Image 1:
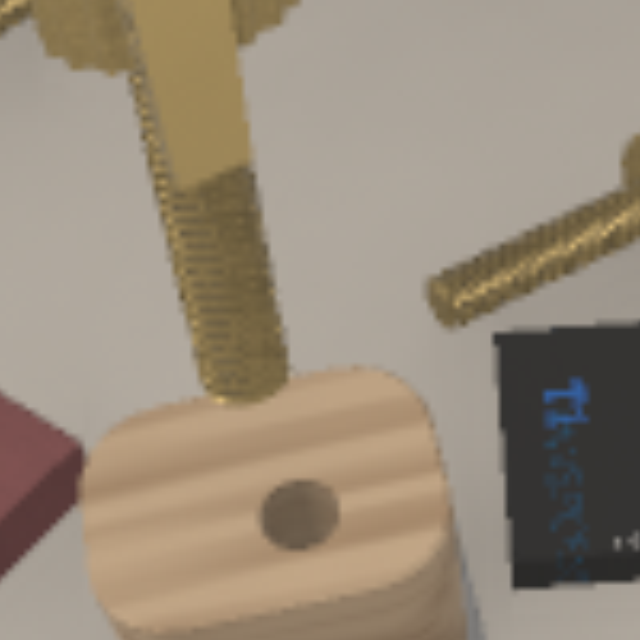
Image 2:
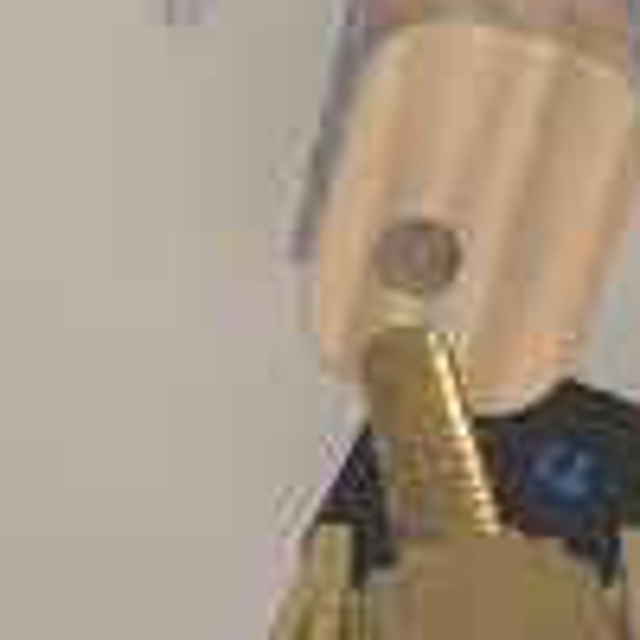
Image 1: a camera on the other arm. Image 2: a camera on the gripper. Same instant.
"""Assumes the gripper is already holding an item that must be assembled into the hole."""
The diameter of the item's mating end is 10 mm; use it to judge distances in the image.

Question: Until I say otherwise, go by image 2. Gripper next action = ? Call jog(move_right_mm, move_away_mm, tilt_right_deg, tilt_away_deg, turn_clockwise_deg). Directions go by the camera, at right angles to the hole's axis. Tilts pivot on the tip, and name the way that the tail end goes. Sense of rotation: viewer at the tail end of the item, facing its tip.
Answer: jog(0.2, 1.6, -10, -4, 0)
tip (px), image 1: x=246, y=377
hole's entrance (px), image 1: x=299, y=514
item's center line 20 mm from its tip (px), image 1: x=214, y=228
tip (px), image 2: x=405, y=360
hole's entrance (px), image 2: x=417, y=257
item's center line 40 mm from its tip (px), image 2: x=465, y=604
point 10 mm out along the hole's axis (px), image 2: x=414, y=294
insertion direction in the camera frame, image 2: [0.09, -0.59, 0.80]
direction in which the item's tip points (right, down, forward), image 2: [-0.09, -0.65, 0.76]
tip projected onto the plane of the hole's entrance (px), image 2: x=417, y=244
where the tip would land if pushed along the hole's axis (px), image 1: x=287, y=520
